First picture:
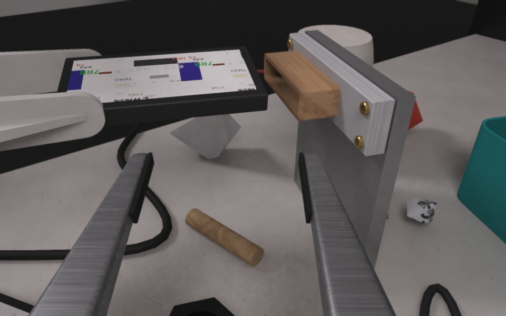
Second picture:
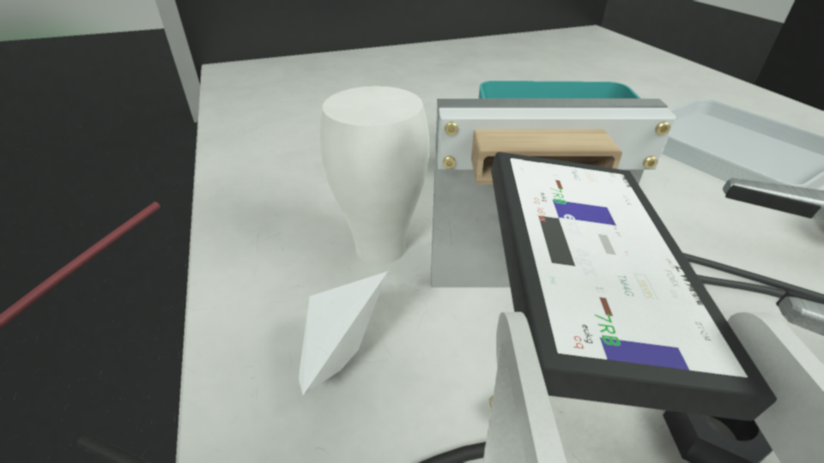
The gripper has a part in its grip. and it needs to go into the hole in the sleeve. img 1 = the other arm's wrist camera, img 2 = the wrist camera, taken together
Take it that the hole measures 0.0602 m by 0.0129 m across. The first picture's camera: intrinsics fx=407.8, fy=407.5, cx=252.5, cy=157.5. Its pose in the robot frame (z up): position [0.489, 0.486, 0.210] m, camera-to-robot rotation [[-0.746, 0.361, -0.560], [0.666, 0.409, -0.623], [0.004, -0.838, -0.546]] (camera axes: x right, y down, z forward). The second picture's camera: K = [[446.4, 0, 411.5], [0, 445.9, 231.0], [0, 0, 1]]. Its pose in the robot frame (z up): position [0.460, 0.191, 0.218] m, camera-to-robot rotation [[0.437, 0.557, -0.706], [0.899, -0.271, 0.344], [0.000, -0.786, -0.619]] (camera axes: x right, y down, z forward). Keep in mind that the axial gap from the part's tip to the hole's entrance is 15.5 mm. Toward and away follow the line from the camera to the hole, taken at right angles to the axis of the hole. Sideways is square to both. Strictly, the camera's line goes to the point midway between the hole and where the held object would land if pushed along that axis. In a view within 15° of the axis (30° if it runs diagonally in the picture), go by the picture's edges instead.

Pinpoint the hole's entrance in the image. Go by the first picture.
(280, 84)

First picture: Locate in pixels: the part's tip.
(255, 75)

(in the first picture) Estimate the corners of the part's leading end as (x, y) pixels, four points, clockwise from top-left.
(245, 46), (268, 94), (267, 110), (245, 60)

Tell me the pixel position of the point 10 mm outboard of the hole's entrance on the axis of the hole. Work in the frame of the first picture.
(264, 86)

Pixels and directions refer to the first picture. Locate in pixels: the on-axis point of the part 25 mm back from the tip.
(212, 79)

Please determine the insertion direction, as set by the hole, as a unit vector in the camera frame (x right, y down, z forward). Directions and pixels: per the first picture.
[0.96, -0.15, 0.23]

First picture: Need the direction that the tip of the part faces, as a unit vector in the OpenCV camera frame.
[0.98, -0.12, 0.19]

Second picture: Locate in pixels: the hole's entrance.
(547, 168)

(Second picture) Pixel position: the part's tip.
(560, 171)

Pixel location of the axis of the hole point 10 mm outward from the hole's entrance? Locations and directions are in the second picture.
(552, 179)

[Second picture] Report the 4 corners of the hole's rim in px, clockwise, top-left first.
(483, 155), (616, 155), (608, 180), (481, 180)

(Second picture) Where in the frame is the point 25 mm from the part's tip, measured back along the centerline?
(573, 205)

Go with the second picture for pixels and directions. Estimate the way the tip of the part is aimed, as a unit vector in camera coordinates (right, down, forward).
[0.05, -0.62, 0.79]

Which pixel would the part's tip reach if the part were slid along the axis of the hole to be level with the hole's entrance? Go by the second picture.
(551, 154)

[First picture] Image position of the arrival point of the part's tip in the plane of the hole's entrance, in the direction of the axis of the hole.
(280, 73)

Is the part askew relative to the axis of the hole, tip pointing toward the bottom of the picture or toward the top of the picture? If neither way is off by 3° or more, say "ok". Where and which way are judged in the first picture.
ok

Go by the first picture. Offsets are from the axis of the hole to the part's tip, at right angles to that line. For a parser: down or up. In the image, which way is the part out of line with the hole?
up

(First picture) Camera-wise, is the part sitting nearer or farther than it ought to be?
nearer

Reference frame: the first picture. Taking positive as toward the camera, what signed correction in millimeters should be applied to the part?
-3.2 mm

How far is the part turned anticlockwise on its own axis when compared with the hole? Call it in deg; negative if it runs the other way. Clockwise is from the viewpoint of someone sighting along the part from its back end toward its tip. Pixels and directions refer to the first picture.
-7.6

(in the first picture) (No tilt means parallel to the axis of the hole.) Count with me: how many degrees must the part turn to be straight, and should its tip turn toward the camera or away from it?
2.8 degrees, away from the camera.

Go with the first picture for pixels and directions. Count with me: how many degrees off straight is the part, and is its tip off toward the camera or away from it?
2.8 degrees, toward the camera.

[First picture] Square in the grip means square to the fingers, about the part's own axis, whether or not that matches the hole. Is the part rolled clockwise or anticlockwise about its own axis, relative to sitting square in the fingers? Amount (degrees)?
7.6° clockwise

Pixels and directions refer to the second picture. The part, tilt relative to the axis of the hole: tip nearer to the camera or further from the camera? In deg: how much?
1.7° further

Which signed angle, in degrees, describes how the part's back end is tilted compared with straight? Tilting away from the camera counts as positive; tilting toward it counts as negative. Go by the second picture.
-1.7°
